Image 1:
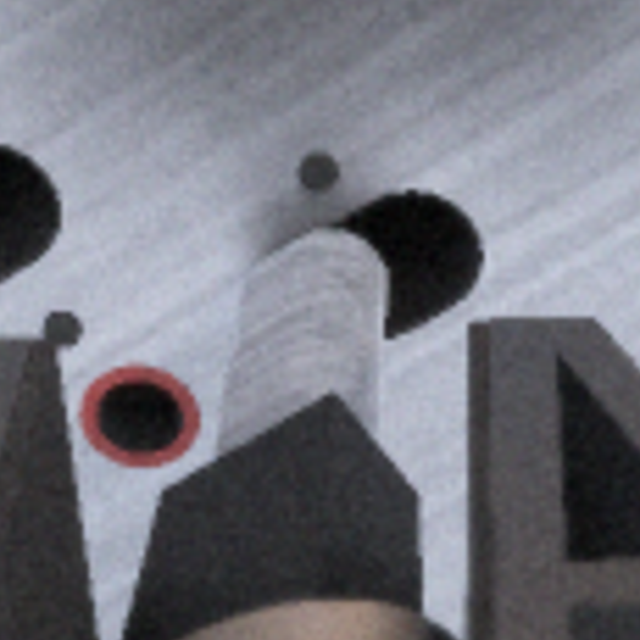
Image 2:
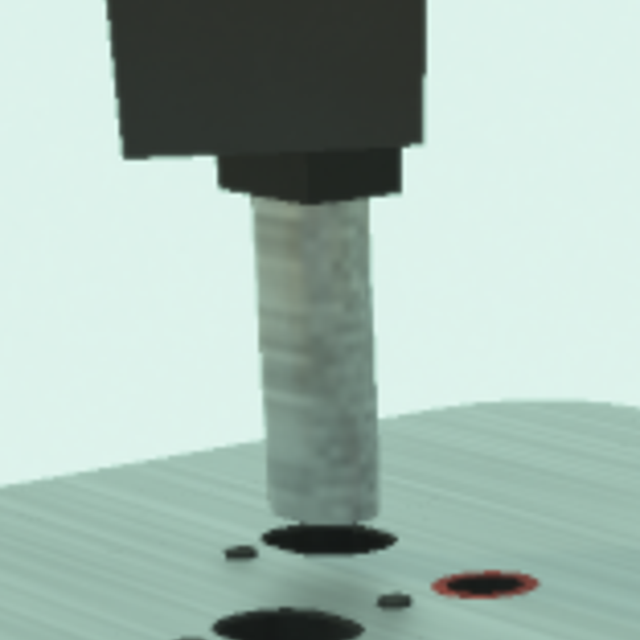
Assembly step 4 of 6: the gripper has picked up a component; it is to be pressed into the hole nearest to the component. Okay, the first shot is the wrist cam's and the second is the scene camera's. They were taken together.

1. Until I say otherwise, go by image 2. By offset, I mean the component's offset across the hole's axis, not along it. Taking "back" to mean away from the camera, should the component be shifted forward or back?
back
